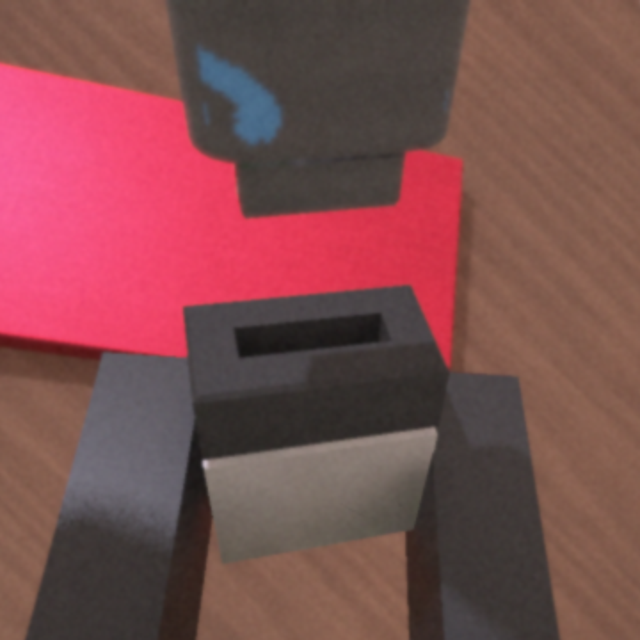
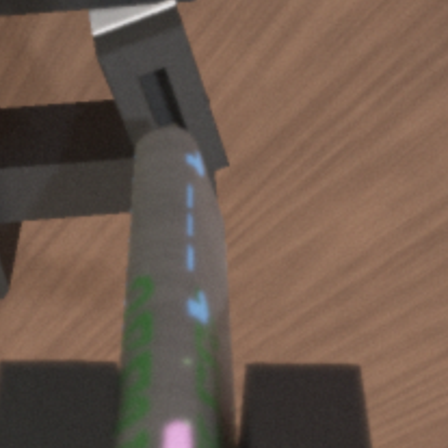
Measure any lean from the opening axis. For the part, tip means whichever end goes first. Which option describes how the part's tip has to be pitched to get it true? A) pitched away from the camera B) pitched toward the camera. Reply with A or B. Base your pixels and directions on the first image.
B
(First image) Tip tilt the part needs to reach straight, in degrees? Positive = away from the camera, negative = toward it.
-8°
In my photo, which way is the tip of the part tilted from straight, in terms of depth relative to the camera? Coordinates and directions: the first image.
Away from the camera
